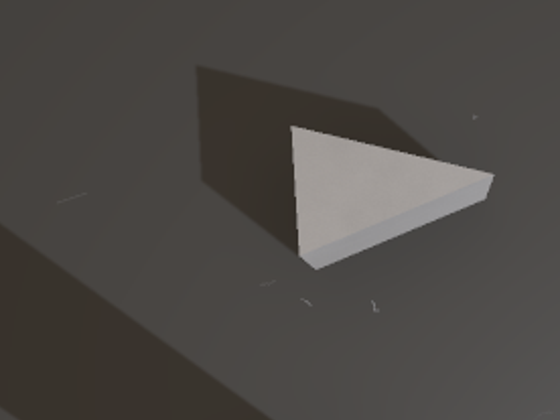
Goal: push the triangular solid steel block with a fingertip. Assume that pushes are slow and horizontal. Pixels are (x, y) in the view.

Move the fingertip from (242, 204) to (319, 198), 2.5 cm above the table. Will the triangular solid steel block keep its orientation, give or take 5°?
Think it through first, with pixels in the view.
In the view, it goes mostly right.
The center of mass is at (366, 197).
The push's line passes through the center of mass.
Pushing right, through the center of mass, slides it with almost no turn.
Answer: Yes.
